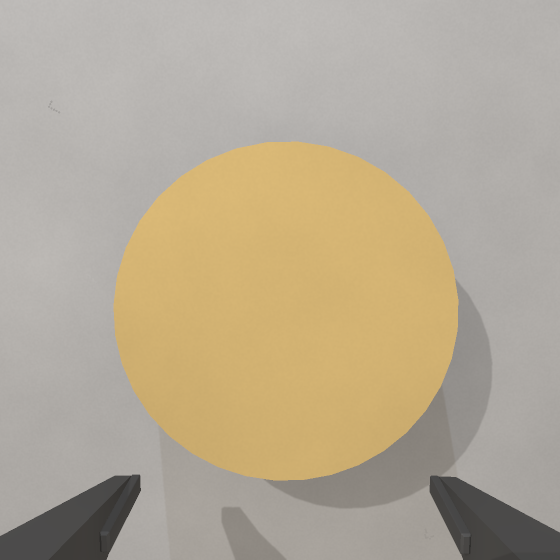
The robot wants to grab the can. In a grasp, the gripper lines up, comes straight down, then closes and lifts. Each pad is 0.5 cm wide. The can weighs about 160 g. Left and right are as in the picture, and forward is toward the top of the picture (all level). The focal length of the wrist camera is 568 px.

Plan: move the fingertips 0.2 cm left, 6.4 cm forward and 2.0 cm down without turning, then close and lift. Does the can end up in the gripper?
No.

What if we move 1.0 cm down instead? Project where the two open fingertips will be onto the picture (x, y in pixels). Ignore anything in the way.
[150, 463] and [419, 464]

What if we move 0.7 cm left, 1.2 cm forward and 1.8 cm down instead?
[130, 409] and [388, 410]
